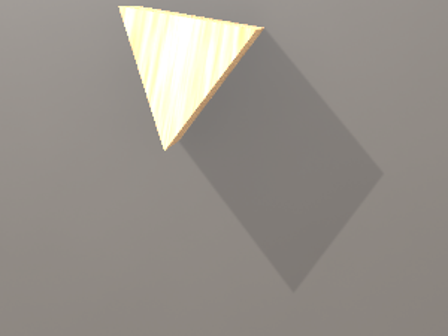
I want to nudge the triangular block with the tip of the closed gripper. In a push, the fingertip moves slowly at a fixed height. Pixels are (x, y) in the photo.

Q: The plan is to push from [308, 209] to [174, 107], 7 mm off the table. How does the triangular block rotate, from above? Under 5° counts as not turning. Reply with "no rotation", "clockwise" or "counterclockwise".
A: clockwise
